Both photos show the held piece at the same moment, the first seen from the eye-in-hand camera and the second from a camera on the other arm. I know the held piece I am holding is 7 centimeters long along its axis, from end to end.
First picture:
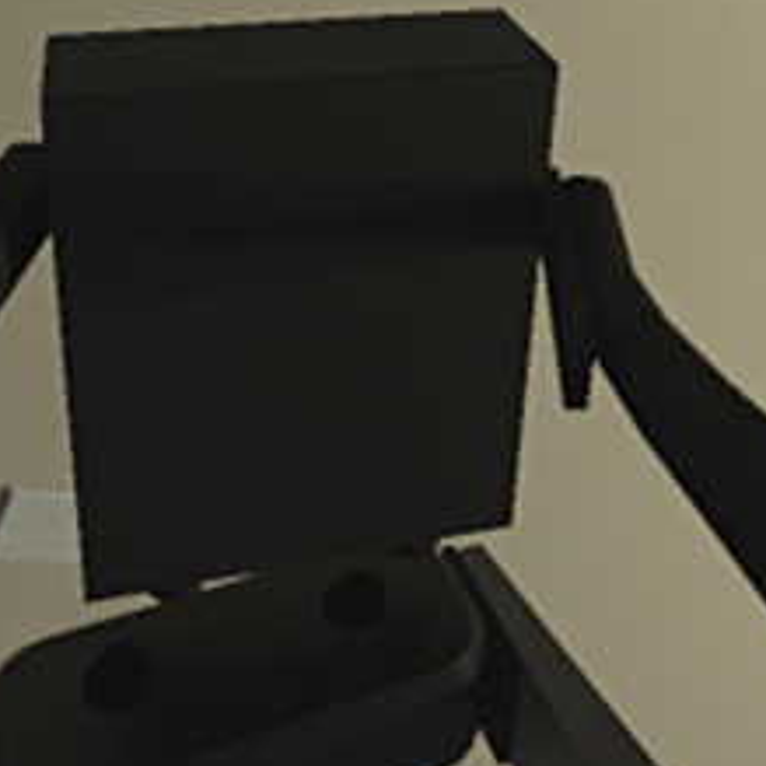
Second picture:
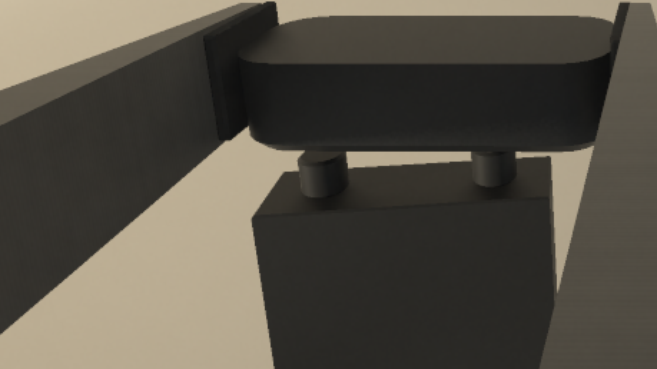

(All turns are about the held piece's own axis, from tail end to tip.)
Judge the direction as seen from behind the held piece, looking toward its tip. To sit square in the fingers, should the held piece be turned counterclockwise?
no

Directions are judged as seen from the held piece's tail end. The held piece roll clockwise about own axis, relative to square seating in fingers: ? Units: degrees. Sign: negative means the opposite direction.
-18

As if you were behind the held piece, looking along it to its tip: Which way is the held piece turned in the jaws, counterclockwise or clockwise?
counterclockwise

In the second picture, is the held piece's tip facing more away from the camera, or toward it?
toward

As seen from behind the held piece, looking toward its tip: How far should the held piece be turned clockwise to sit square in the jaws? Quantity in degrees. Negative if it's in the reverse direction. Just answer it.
18
